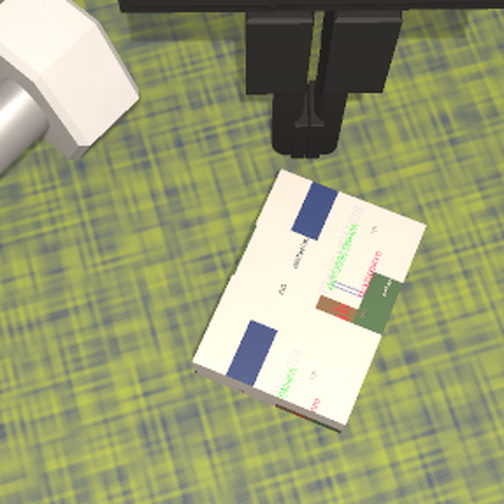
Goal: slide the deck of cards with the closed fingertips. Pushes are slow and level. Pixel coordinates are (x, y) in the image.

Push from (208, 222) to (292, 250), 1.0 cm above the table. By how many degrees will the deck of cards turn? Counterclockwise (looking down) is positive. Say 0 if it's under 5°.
-24
